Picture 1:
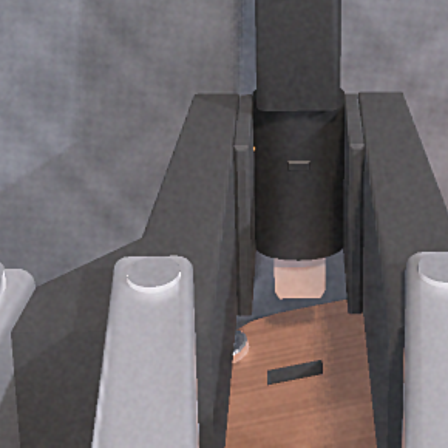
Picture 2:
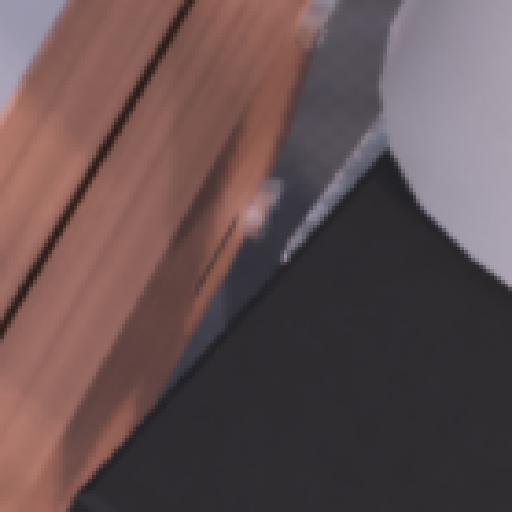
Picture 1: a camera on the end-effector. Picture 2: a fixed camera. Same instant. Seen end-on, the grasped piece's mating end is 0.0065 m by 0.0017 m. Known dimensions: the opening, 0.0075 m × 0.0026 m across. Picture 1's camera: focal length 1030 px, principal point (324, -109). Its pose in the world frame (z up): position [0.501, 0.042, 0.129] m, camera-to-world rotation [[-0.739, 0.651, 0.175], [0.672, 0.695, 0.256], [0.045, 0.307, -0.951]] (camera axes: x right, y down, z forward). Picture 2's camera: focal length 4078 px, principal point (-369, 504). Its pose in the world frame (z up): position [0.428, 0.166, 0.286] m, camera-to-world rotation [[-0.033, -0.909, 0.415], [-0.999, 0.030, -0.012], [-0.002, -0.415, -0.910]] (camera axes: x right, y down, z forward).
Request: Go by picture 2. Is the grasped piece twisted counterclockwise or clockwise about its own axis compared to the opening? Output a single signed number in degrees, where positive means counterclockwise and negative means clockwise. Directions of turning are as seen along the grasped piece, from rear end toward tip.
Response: -1

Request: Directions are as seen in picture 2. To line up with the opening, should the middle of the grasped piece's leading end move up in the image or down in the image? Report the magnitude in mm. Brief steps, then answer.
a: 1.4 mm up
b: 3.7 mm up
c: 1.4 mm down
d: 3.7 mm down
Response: Tip at (315, 357), opening at (216, 255)
Gap along the axis ≈ 9.7 mm
Pushed straight in, it lands at (195, 300)
Its miss has a component of 50.1 px down in the image
Scale that way ≈ 13.56 px/mm
Offset = 50.1 / 13.56 = 3.7 mm
Answer: b

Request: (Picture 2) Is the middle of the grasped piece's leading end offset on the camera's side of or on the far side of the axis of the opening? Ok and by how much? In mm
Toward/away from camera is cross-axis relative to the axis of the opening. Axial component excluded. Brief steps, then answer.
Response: Picture 2: tip at (315, 357), opening at (216, 255)
Picture 1: tip at (299, 294), opening at (295, 372)
Let g be the gap along the axis, d the offset away from picture 2's camera, and s the offset downward in picture 2
s ≈ 3.7 mm
In picture 2 it looks 9.8 mm out along the axis: 0.99 g + 0.1 d = 9.8
In picture 1 it looks 8.6 mm out along the axis: 0.74 g + 0.63 d + 0.21 s = 8.6
Solving: g = 9.8 mm, d = 0.9 mm
Answer: 0.9 mm to the far side

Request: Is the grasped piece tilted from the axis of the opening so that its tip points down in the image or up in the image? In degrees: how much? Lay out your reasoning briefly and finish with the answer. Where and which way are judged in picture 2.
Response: Tip at (315, 357)
10 mm back along its center line: (422, 440)
If it were straight, that would be at (439, 415)
The difference has a component of 29.5 px down in the image
At about 13.69 px/mm, that's 29.5 / 13.69 = 2.2 mm
Its rear end leans asin(2.2 / 10) = 13° that way, so its tip points up in the image
Answer: 13° up

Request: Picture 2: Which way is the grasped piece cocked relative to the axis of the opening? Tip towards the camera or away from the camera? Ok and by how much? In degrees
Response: 2° away
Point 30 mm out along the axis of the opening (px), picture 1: (243, 180)
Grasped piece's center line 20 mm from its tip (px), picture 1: (299, 156)
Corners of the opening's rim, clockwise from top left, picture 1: (267, 370), (322, 359), (323, 374), (267, 385)
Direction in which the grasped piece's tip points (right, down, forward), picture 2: [-0.76, -0.62, 0.20]
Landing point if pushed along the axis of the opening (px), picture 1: (315, 353)

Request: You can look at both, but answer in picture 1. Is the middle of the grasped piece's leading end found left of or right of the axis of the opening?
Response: Right

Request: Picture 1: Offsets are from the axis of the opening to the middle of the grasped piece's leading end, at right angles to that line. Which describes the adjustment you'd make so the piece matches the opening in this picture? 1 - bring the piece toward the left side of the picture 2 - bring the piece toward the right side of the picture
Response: 1
